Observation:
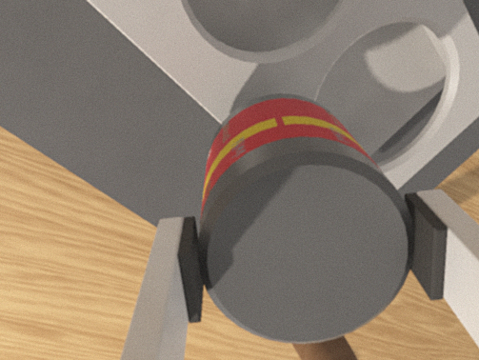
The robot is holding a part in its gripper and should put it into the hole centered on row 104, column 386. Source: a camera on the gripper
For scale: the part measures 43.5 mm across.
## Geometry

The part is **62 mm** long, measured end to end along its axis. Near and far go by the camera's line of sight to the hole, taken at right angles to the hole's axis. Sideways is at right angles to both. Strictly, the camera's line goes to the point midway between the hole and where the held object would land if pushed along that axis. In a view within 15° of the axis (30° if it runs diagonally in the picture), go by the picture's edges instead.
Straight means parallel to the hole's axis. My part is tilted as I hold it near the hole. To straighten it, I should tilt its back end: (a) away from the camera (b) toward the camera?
a

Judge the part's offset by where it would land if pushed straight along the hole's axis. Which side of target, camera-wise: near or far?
Near.

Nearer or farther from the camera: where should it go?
farther

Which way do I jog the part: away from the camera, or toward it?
away

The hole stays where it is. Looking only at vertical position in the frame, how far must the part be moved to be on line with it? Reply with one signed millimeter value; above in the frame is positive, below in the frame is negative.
+35.9 mm

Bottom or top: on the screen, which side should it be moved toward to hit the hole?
top
